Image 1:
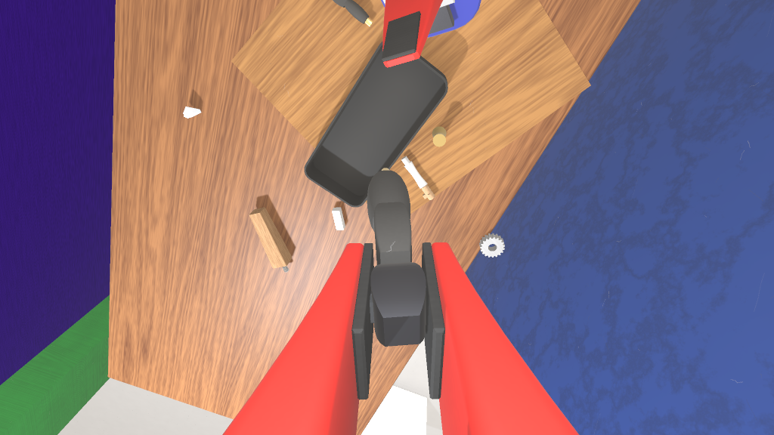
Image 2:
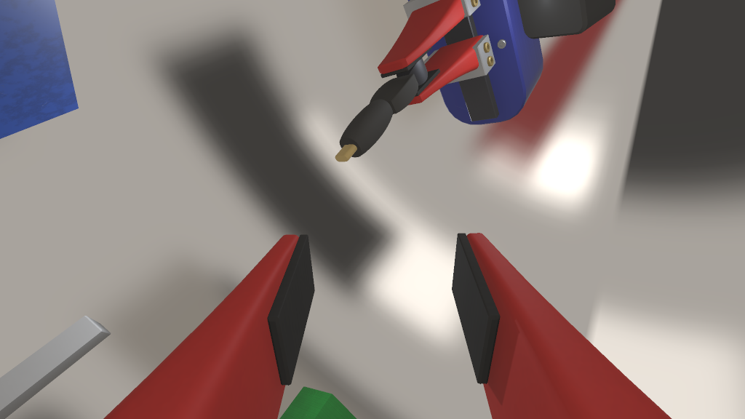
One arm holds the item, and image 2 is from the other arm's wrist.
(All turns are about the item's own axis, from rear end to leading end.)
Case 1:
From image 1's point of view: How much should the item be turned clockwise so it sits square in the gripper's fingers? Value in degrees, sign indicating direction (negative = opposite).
1
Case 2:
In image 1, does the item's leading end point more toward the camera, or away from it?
away
